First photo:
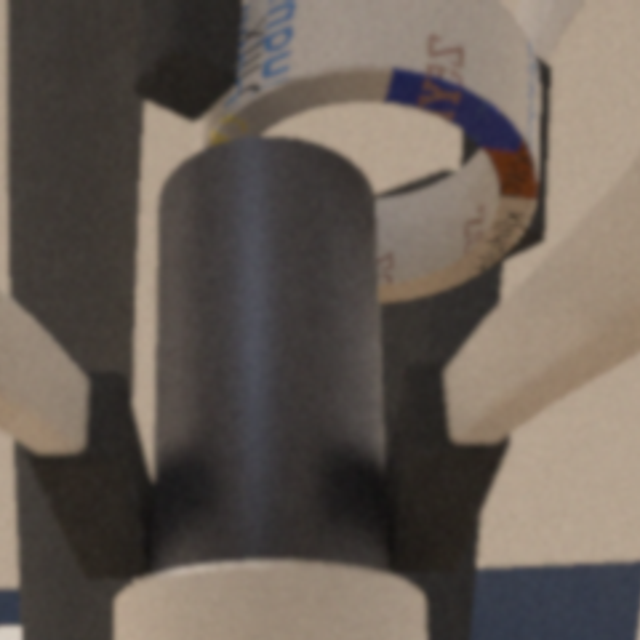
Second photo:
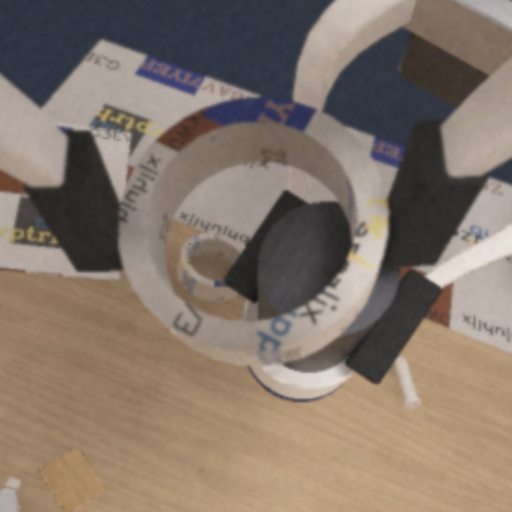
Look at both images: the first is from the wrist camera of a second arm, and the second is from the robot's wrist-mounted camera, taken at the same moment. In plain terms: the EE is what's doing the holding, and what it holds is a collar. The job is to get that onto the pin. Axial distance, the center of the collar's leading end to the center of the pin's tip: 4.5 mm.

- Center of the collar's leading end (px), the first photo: (362, 206)
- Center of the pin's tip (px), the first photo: (266, 212)
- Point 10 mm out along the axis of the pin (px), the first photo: (266, 135)
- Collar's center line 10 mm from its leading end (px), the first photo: (366, 136)
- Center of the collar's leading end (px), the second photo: (257, 248)
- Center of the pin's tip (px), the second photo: (328, 266)
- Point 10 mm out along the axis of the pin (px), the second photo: (335, 248)
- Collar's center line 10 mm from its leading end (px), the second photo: (251, 226)
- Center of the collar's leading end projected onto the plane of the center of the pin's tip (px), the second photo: (257, 256)
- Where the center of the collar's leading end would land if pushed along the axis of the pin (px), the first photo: (363, 239)
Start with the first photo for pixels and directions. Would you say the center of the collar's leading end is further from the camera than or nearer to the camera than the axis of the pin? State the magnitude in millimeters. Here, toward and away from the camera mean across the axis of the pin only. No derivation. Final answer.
Further, 6.1 mm
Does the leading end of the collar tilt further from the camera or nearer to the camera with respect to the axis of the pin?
Nearer
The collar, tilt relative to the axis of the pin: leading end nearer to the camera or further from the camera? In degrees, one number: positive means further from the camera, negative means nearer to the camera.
-3
